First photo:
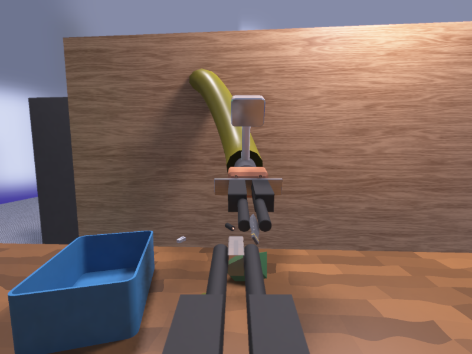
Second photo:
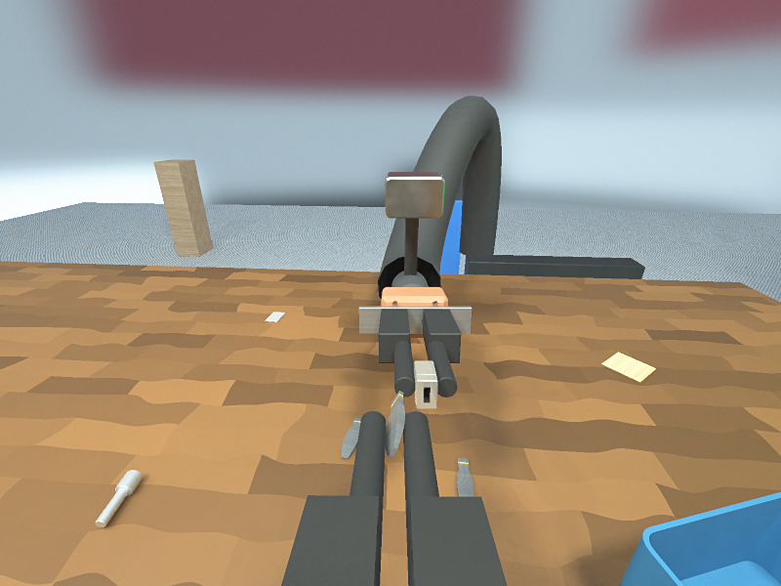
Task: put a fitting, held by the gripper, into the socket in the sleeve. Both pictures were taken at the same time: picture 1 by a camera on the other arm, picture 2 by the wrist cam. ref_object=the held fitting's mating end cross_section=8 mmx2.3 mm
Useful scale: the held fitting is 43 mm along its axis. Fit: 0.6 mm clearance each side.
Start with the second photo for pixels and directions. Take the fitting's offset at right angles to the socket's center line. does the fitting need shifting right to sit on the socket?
yes

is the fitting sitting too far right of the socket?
no

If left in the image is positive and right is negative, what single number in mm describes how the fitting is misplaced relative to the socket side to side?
+15.3 mm

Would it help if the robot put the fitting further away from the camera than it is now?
Yes

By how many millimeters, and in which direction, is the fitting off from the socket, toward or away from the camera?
2.9 mm toward the camera

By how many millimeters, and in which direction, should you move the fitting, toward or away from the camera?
2.9 mm away from the camera

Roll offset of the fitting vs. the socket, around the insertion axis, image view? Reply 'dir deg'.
cw 31

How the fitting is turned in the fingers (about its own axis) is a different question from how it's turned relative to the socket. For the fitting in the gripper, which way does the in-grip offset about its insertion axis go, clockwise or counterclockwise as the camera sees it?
clockwise

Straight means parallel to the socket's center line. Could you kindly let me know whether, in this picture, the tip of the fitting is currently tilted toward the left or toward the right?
The tip is tilted toward the right.

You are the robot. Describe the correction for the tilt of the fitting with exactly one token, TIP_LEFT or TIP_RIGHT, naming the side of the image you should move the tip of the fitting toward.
TIP_LEFT
